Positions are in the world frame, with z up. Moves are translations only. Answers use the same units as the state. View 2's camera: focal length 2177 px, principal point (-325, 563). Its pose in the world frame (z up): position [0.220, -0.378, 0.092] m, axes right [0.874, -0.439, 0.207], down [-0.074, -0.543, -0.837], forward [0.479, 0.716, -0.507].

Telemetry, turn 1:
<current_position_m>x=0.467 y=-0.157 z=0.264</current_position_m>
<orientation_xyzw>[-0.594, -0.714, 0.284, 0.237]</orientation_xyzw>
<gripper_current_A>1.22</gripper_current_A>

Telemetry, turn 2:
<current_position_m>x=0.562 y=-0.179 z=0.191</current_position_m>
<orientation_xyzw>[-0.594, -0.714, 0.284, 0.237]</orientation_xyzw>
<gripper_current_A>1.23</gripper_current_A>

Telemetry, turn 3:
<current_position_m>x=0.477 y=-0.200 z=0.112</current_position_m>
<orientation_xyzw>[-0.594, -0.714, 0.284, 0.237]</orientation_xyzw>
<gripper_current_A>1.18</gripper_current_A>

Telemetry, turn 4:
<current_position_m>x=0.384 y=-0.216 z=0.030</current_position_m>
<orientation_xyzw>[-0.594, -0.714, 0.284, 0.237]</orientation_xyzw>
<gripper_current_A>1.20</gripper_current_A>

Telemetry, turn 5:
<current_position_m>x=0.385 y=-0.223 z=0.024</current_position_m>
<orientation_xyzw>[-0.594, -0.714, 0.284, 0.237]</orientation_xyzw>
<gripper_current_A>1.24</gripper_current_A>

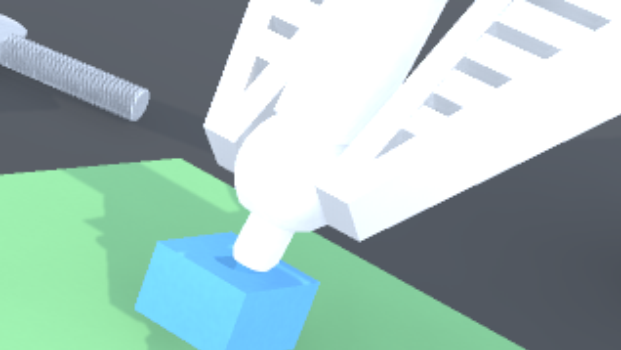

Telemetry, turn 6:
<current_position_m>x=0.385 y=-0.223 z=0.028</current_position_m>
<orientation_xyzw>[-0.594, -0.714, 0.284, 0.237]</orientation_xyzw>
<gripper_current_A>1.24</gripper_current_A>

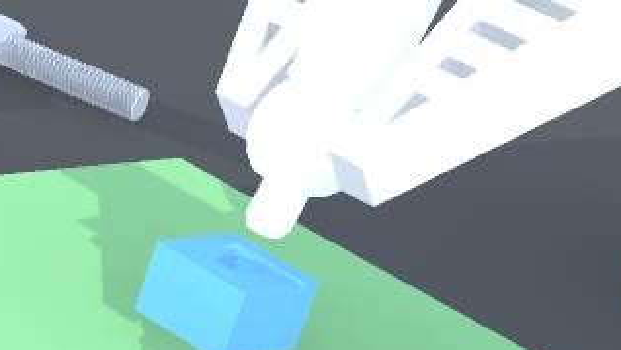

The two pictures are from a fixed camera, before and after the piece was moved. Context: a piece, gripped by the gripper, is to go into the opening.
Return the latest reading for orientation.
[-0.594, -0.714, 0.284, 0.237]

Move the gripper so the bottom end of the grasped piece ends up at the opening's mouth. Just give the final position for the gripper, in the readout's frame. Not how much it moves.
x=0.385 y=-0.222 z=0.024

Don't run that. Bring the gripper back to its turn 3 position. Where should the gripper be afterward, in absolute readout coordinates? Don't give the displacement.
x=0.477 y=-0.200 z=0.112

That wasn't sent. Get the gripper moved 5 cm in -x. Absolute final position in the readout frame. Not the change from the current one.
x=0.335 y=-0.223 z=0.028
